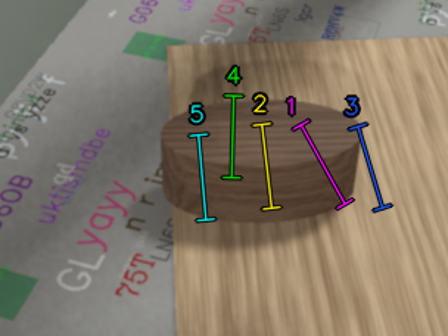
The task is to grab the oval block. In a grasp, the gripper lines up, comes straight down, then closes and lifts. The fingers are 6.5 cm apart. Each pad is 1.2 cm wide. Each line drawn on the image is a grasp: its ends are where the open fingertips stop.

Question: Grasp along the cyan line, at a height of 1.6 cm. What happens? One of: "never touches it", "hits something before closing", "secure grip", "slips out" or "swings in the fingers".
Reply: secure grip
